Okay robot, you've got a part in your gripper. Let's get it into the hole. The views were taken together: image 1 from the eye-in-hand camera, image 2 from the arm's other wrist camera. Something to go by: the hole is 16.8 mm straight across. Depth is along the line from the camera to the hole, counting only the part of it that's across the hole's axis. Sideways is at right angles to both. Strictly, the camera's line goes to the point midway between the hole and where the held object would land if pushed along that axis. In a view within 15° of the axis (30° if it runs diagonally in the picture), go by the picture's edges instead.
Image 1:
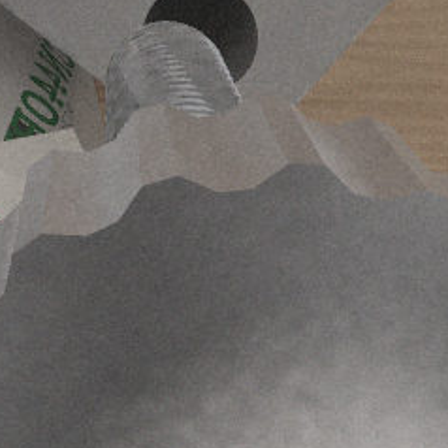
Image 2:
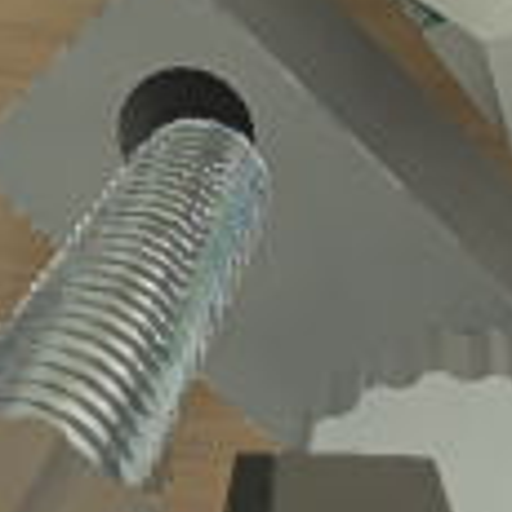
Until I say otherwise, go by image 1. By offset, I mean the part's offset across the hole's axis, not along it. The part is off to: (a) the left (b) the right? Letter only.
a

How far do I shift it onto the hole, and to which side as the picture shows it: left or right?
4.9 mm to the right

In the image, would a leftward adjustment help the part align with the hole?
No

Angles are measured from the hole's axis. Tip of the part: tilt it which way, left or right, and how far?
3° to the right

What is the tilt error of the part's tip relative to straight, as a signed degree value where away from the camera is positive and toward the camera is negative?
+4°

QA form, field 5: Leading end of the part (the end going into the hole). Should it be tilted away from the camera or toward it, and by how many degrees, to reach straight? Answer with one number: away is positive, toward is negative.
-4°

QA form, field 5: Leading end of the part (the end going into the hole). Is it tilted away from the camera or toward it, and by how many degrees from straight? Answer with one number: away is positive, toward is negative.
4°
